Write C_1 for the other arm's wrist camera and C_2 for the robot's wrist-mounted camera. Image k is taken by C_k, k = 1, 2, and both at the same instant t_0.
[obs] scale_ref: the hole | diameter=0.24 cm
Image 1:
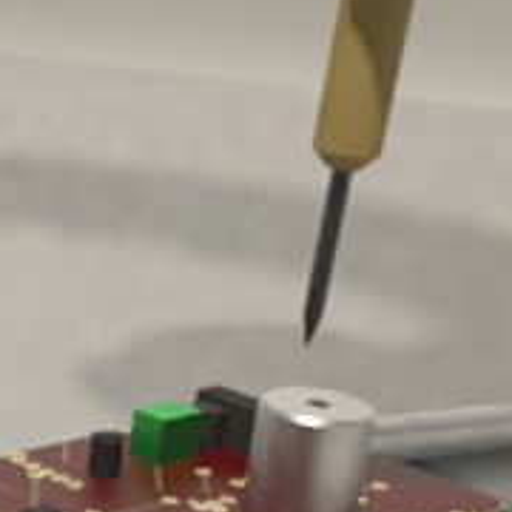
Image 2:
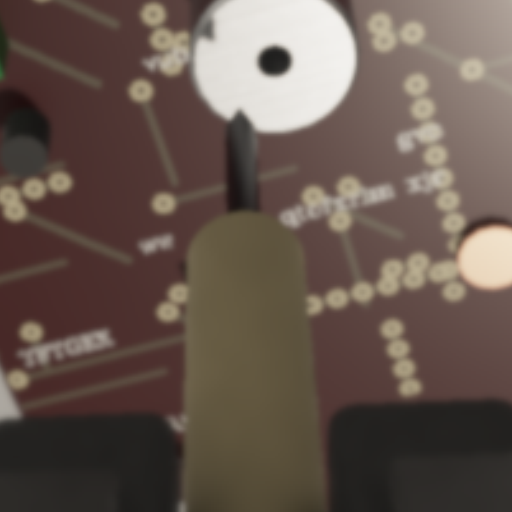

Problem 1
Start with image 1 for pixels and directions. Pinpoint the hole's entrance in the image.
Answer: (317, 403)

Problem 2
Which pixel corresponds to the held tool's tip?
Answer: (306, 345)

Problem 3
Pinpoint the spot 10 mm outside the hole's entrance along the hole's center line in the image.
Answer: (336, 297)

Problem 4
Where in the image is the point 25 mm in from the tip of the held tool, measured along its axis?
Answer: (363, 64)

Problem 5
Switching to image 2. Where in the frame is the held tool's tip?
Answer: (239, 109)

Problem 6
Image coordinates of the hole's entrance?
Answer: (274, 61)

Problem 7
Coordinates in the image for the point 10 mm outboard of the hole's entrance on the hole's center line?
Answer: (280, 141)

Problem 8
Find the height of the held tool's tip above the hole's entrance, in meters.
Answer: 0.0049 m

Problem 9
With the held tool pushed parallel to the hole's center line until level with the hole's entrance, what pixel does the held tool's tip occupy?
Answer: (237, 71)

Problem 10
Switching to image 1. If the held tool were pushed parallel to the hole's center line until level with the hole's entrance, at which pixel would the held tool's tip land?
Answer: (297, 396)

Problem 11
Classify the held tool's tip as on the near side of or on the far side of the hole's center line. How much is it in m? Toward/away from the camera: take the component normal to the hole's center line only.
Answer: far side, 0.0014 m

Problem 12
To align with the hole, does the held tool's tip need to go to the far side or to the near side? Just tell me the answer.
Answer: near side

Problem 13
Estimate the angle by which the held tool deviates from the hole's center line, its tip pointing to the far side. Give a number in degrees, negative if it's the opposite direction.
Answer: -1

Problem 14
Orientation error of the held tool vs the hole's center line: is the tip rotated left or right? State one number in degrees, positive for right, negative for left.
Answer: -2

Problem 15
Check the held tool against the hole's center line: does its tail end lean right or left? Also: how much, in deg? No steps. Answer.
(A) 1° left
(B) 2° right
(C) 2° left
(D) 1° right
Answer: B

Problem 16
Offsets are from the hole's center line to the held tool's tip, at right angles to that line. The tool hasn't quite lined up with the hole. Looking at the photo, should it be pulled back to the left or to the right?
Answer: It should be pulled back to the right.

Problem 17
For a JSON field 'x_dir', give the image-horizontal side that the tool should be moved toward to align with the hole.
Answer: right
